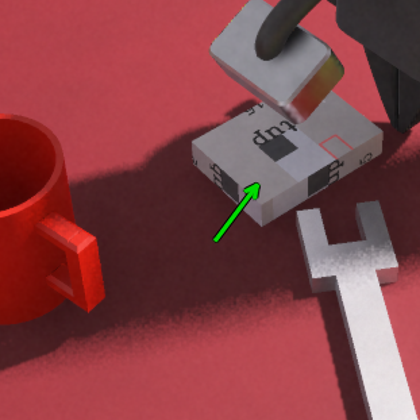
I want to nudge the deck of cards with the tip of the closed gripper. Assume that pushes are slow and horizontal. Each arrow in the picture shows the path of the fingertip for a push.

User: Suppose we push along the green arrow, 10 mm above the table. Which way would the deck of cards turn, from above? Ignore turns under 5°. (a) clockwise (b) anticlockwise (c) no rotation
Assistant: c

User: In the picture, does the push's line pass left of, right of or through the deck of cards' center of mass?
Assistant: Through it

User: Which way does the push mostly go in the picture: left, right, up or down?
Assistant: up

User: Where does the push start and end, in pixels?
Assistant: From (215, 239) to (256, 185)
